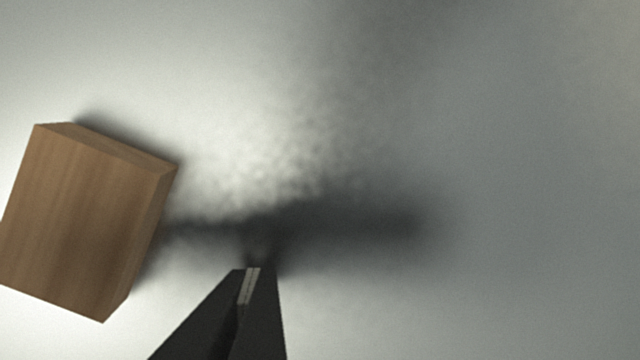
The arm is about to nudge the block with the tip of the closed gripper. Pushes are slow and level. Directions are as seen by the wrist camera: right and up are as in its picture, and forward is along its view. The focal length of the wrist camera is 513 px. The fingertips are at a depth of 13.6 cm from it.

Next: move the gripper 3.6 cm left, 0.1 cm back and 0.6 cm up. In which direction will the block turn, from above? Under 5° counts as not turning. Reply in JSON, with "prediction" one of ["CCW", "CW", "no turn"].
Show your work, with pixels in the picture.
The push goes from (254, 280) to (117, 260).
In the picture, it goes mostly left.
The center of mass is at (85, 219). Projected to the push's height, it's at (92, 215).
The push's line passes below the center of mass.
Pushing left, below the center of mass, turns it clockwise.
Answer: {"prediction": "CW"}

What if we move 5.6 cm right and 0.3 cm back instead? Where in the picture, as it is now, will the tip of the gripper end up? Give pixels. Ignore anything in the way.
(470, 282)

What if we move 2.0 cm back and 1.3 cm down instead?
(243, 353)

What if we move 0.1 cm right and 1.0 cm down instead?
(259, 319)

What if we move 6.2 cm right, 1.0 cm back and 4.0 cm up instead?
(500, 124)
